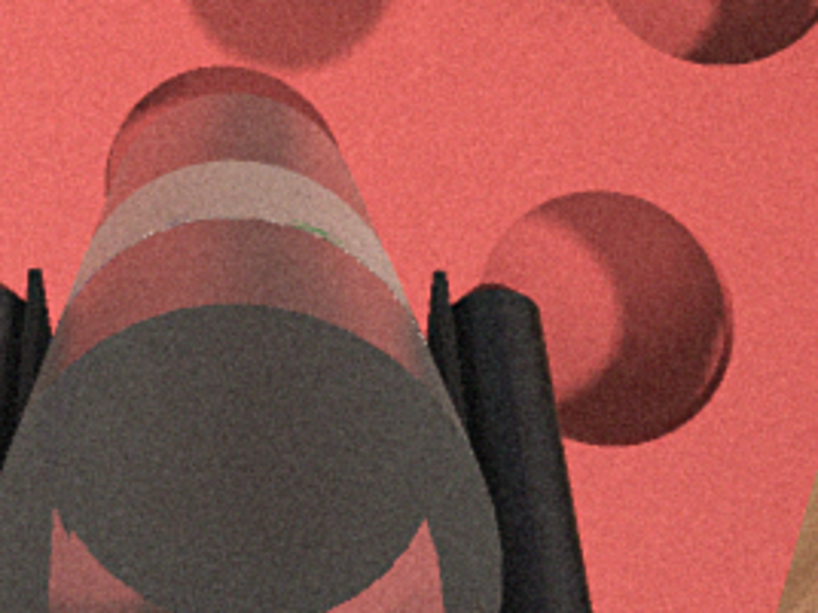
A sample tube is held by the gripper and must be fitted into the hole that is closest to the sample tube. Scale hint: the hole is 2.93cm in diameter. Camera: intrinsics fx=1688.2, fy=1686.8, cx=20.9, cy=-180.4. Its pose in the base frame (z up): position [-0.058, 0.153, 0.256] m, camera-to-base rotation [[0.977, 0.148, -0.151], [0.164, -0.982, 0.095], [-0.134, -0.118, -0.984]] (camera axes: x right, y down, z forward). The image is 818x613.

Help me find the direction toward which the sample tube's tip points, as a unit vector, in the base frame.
[-0.03, 0.08, -1.00]
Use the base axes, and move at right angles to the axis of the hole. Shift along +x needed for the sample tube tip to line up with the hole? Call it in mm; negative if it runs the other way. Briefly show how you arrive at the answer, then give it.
Move right ≈ -1.3 mm, along [0.99, 0.17, 0.00]
Move toward the bottom of the picture ≈ -0.5 mm, along [0.17, -0.99, 0.00]
x: -1.3 × 0.99 + -0.5 × 0.17 = -1.4 mm
Answer: -1.4
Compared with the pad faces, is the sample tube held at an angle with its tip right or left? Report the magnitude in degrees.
0 deg
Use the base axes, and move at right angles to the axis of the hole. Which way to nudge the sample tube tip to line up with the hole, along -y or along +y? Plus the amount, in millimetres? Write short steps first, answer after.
Move right ≈ -1.3 mm, along [0.99, 0.17, 0.00]
Move toward the bottom of the picture ≈ -0.5 mm, along [0.17, -0.99, 0.00]
y: -1.3 × 0.17 + -0.5 × -0.99 = 0.3 mm
Answer: +y, 0.3 mm
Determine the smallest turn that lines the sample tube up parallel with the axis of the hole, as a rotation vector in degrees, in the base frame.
[-4, -1, 0]
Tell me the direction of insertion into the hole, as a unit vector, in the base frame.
[0.00, 0.00, -1.00]
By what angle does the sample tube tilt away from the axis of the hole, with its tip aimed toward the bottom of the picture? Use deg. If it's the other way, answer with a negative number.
-5
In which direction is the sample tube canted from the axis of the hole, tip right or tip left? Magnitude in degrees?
left, 1 deg
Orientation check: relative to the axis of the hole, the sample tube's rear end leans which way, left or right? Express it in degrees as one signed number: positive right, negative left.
1
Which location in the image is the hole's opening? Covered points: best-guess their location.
(224, 186)
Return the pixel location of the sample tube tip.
(233, 216)
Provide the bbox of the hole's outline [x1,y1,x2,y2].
[105, 65, 346, 310]
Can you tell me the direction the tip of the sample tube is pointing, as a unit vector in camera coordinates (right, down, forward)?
[0.12, 0.04, 0.99]
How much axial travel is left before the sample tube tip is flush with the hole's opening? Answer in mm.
Hard to tell from nearly end-on: roughly 17 to 40 mm. A look from the side would help.
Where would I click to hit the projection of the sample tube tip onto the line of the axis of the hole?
(221, 211)
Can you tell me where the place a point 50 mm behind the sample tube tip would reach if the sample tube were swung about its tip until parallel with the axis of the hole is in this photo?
(227, 290)
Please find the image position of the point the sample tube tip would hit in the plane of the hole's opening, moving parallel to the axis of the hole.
(236, 191)
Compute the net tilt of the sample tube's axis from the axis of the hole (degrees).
5 deg
